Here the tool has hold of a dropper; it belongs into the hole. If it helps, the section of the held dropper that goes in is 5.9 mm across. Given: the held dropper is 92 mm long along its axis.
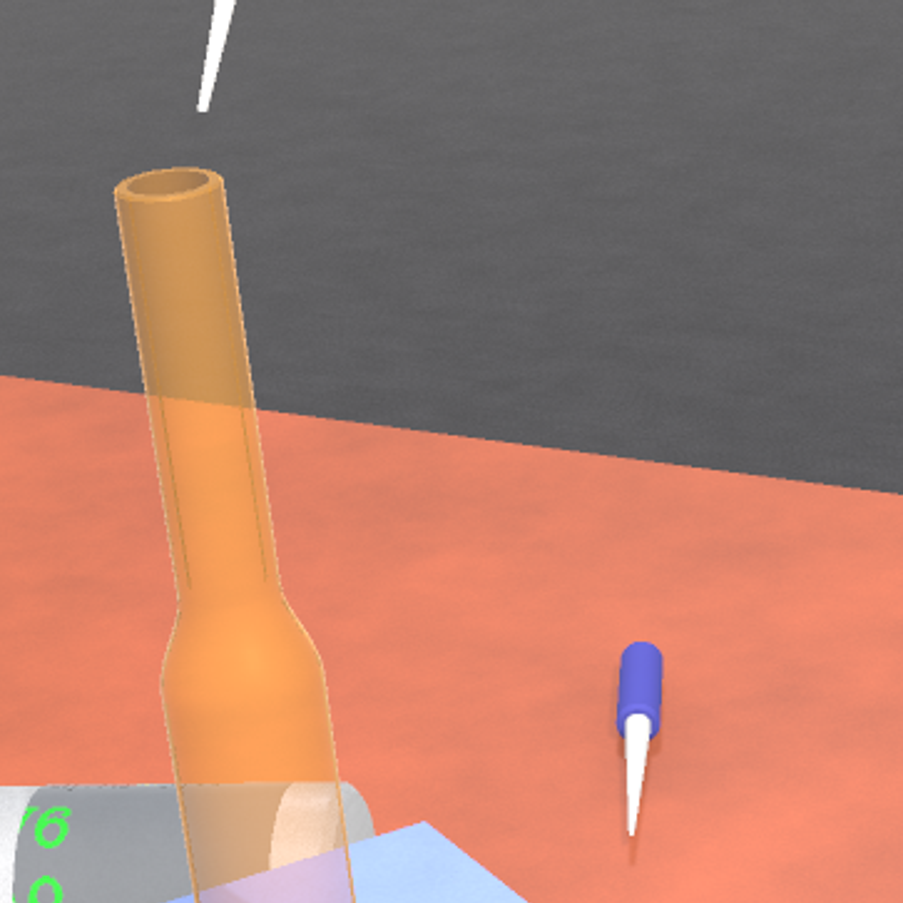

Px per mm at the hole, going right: 7.9
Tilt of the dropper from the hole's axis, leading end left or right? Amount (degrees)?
Left, 20°
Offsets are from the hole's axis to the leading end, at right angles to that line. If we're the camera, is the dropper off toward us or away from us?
away from us
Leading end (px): (202, 111)
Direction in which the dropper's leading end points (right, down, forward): [-0.27, 0.89, 0.36]
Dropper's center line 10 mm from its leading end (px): (218, 33)
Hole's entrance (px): (168, 182)
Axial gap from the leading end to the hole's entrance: 8 mm
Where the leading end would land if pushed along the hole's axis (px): (210, 171)
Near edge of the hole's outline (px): (169, 194)
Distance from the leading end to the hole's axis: 6 mm
